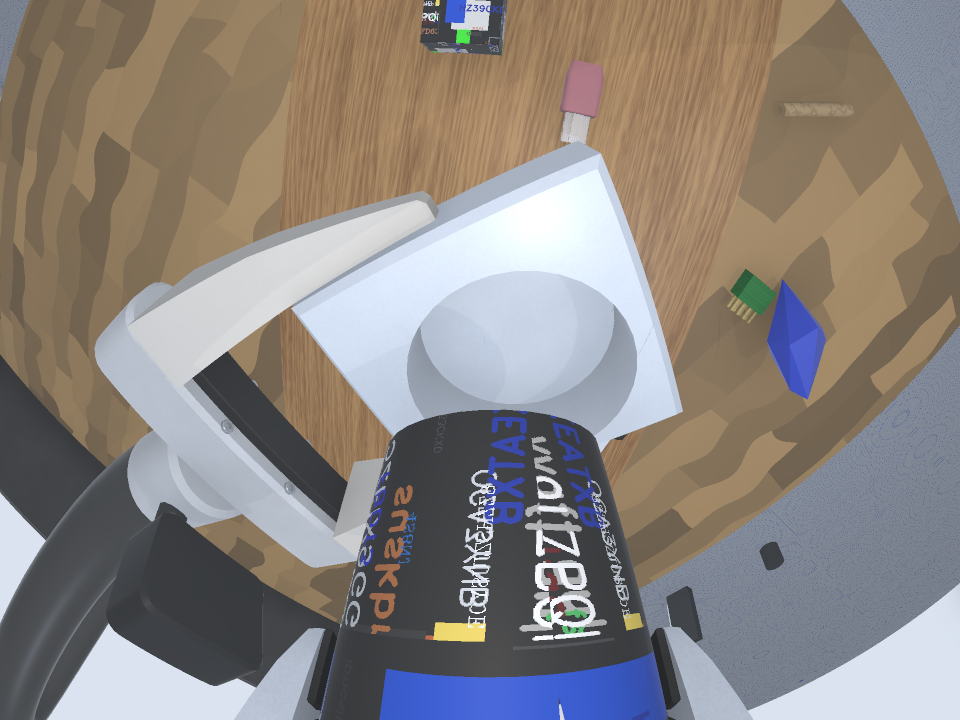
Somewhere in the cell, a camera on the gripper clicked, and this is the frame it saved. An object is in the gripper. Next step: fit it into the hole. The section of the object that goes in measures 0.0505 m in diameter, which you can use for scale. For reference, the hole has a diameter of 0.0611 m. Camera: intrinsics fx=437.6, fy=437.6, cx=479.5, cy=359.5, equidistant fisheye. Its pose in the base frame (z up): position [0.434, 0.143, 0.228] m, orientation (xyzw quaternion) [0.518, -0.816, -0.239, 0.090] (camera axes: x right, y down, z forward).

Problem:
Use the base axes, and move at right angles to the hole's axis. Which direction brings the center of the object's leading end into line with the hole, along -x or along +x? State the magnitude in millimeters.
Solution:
+x, 4.9 mm
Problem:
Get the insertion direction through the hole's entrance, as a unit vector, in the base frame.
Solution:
[0.12, 0.03, -0.99]
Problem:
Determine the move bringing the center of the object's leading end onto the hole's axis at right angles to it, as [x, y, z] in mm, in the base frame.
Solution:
[4.9, -11.3, 0.2]
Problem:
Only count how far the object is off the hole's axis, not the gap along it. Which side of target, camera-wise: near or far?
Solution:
Far.
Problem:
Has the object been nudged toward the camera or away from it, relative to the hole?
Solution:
Away from it
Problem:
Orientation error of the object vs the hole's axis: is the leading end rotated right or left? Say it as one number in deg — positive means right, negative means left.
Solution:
+1
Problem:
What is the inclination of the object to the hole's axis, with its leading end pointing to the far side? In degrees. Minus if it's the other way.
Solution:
-21
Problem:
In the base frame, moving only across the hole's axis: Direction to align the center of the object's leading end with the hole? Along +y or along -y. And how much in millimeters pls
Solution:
-y, 11.3 mm
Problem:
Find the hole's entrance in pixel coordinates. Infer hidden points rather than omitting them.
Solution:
(523, 379)
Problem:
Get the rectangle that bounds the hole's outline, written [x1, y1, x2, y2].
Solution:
[407, 271, 636, 459]
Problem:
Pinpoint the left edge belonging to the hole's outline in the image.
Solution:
(408, 385)
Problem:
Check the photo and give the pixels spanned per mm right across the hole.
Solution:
3.8
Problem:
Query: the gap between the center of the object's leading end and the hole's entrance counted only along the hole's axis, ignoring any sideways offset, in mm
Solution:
18.9 mm
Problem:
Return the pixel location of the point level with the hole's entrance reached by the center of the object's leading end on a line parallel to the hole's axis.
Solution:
(492, 407)
